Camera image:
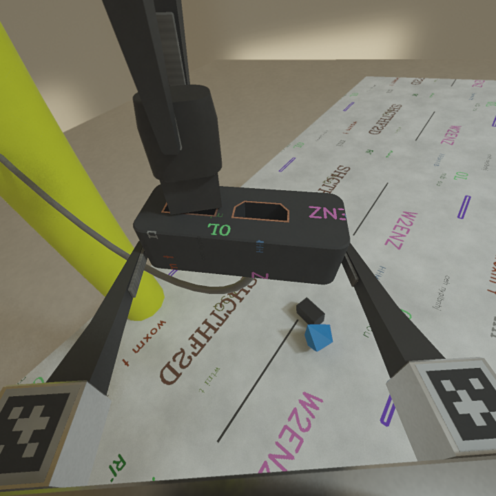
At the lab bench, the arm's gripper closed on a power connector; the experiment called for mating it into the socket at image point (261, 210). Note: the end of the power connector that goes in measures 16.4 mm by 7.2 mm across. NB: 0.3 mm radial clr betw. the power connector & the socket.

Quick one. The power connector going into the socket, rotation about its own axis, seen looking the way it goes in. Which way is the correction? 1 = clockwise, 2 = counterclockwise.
1
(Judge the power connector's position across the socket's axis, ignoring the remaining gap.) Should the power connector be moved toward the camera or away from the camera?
toward the camera
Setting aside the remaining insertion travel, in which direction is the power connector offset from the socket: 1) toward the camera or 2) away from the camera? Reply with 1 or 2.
2
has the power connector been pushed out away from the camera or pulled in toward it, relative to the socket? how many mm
pushed out away from the camera, 4.9 mm
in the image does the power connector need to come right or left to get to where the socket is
right
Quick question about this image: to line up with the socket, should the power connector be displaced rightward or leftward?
It should be displaced rightward.
